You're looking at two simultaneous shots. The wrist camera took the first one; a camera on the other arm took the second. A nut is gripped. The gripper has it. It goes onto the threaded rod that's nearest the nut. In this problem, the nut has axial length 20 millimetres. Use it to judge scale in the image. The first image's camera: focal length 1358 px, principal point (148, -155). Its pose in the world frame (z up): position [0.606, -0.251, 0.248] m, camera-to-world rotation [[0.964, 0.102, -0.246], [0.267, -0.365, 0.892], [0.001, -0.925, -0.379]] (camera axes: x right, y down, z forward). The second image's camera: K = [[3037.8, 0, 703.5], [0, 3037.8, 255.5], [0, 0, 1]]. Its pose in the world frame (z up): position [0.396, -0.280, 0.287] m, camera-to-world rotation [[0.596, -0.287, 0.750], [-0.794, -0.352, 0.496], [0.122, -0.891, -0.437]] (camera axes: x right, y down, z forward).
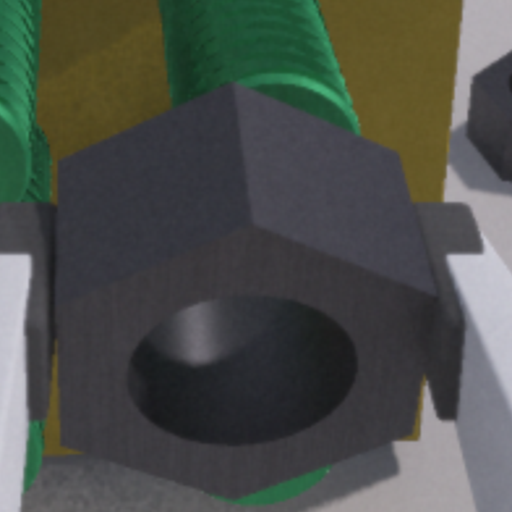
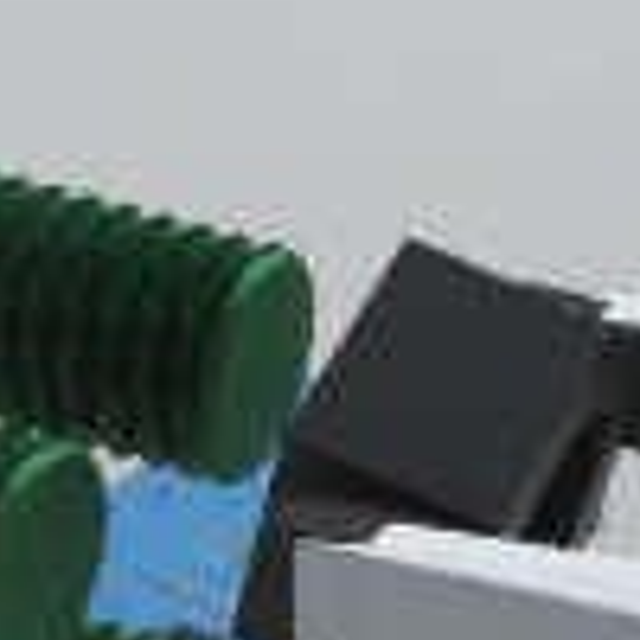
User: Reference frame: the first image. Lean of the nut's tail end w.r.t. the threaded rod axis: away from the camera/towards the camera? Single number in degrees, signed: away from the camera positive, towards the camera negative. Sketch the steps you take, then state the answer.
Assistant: If it were straight, the nut would be seen about 38° from end-on
It's seen about 48° from end-on
Its tail end leans 48 - 38 = 10° away from the camera, so its leading end points towards the camera
Answer: +10

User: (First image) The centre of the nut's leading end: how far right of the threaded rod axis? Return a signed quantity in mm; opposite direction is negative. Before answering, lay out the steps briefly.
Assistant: Leading end at (224, 223), threaded rod at (272, 158)
Gap along the axis ≈ 11.9 mm
Pushed straight on, it lands at (215, 162)
Its miss has a component of 57.1 px left
Scale that way ≈ 7.99 px/mm
Offset = 57.1 / 7.99 = 7.1 mm
Answer: -7.1

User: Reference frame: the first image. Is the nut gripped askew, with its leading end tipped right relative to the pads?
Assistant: No
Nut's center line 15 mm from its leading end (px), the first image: (237, 330)
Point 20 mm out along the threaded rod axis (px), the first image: (296, 264)
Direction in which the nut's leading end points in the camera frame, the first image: [-0.04, -0.53, 0.85]
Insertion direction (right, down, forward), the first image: [-0.05, -0.38, 0.92]
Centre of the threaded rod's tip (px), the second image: (265, 369)
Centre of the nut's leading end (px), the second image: (349, 440)
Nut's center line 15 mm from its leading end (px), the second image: (496, 506)
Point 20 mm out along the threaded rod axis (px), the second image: (461, 424)
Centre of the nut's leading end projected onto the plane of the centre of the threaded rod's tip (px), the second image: (231, 406)

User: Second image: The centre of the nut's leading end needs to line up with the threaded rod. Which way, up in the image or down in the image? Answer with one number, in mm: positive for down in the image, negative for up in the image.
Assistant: -4.2
